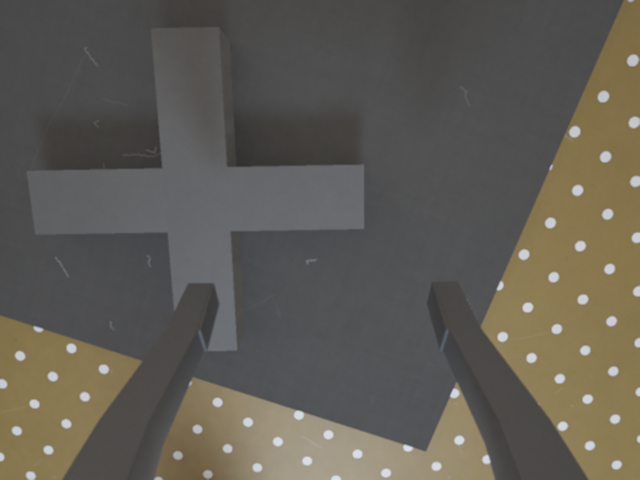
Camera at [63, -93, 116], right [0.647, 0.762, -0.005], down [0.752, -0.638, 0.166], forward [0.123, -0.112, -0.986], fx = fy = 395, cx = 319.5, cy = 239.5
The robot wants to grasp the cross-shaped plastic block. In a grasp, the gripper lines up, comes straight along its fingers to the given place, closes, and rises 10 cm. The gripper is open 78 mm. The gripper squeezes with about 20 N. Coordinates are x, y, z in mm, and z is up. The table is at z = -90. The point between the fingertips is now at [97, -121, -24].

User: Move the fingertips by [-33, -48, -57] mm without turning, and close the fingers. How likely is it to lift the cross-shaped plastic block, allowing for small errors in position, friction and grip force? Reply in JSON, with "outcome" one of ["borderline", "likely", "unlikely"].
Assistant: {"outcome": "likely"}

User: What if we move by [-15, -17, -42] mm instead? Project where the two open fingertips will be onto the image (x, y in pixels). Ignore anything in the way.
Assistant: [192, 264] and [356, 264]

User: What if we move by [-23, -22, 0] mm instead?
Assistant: [130, 285] and [342, 284]

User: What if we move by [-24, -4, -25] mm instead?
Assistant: [187, 241] and [371, 240]

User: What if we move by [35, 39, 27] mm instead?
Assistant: [366, 326] and [627, 325]

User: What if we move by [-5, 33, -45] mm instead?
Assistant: [285, 213] and [451, 212]

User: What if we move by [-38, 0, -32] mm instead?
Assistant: [176, 206] and [355, 205]

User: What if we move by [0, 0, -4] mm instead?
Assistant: [219, 290] and [426, 289]
